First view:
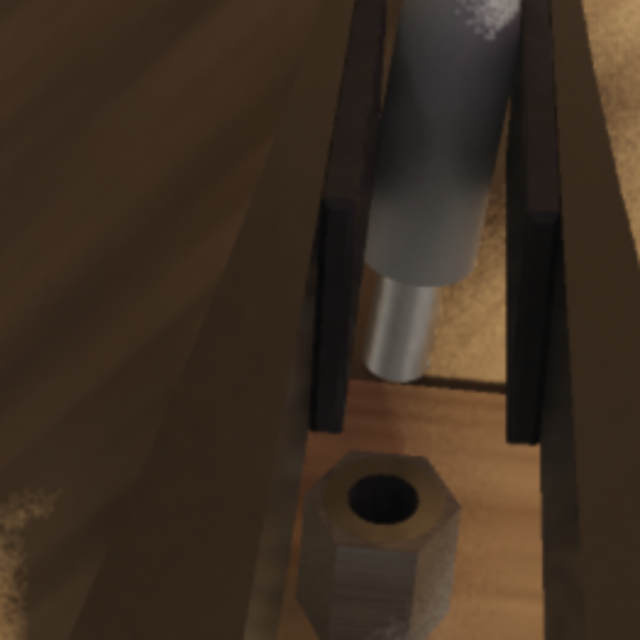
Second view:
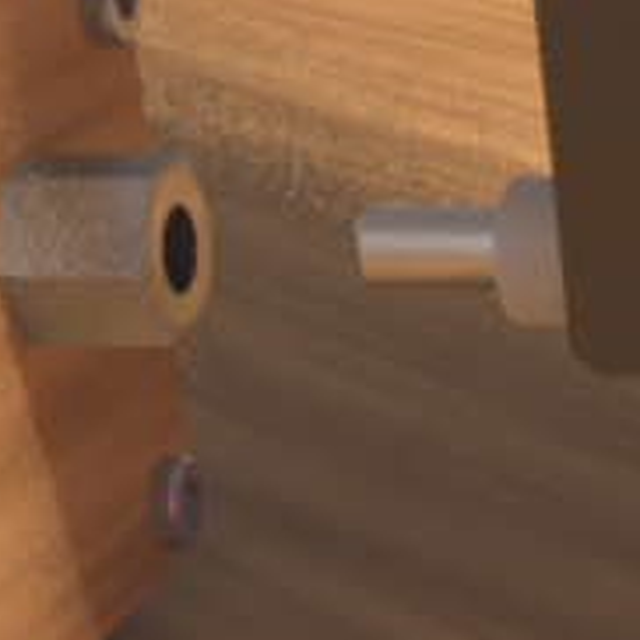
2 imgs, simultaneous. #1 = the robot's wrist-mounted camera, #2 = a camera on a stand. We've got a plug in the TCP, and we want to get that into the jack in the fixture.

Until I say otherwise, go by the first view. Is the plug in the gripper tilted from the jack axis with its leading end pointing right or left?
Left
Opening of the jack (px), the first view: (383, 499)
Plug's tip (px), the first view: (394, 367)
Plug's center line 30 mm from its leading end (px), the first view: (458, 36)
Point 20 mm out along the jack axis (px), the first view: (405, 291)
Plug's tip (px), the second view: (364, 246)
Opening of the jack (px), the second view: (179, 249)
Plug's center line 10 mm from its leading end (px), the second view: (506, 248)
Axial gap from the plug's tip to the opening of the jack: 13 mm
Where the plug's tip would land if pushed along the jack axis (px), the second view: (180, 246)
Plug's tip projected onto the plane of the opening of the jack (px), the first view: (380, 500)
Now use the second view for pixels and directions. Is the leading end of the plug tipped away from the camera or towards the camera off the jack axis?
Away
